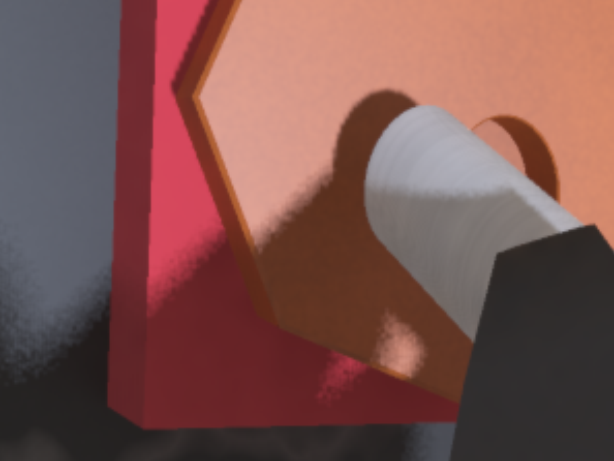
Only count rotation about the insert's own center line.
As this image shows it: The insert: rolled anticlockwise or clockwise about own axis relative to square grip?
clockwise
